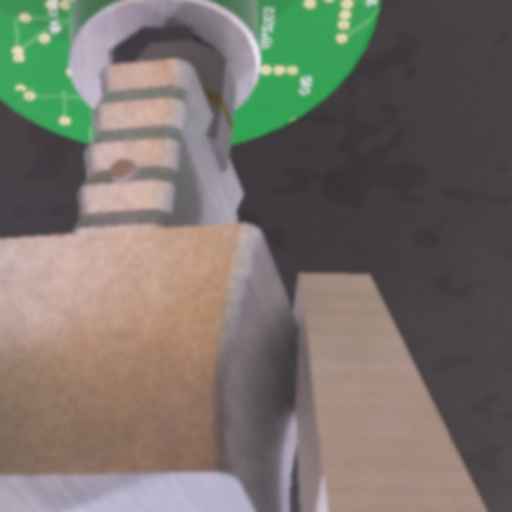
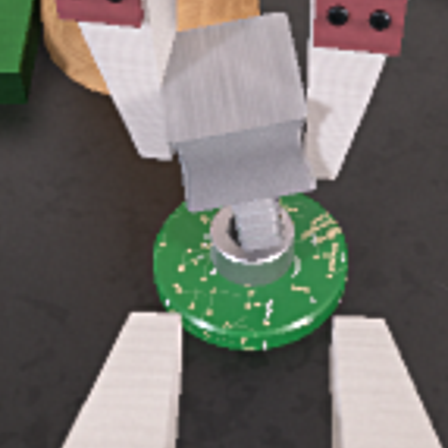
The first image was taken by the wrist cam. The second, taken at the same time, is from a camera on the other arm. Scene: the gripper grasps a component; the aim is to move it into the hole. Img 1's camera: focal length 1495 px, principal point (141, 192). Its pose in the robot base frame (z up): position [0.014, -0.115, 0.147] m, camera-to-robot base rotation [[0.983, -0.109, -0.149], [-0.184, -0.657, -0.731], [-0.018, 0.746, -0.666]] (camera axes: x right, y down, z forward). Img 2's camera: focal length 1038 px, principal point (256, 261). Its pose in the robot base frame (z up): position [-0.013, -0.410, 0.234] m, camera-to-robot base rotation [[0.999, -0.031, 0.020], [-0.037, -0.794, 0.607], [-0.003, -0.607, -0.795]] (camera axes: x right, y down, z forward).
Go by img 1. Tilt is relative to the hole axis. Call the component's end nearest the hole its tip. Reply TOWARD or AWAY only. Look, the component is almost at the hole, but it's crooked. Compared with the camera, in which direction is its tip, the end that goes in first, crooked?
TOWARD
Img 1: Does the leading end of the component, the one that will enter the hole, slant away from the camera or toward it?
toward
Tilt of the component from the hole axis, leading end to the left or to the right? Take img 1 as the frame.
Right
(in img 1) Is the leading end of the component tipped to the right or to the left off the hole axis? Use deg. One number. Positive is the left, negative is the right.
-6
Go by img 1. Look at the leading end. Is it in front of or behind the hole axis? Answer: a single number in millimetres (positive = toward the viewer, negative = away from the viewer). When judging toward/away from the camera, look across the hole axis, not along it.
0
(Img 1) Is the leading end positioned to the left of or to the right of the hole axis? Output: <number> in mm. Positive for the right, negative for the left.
2
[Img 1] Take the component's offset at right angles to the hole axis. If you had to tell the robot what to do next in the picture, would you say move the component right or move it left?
I'd say move it left.
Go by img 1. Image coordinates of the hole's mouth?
(164, 68)
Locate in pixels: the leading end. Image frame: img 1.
(182, 74)
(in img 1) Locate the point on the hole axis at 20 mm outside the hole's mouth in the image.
(163, 195)
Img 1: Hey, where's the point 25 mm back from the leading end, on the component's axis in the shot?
(158, 251)
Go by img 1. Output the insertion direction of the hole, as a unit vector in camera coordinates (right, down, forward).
[0.02, -0.75, 0.67]
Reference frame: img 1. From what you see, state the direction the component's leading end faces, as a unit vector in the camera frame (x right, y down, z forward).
[0.12, -0.81, 0.58]
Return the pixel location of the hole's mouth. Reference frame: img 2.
(252, 228)
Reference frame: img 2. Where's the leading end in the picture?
(260, 226)
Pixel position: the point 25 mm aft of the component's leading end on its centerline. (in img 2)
(248, 169)
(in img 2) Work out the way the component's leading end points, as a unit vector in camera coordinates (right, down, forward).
[0.12, 0.53, 0.84]
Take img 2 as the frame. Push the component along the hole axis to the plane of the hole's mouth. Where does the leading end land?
(260, 229)
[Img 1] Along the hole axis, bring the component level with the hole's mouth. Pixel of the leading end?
(182, 67)
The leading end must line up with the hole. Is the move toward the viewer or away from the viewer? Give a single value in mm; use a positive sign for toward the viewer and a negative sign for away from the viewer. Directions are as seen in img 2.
0
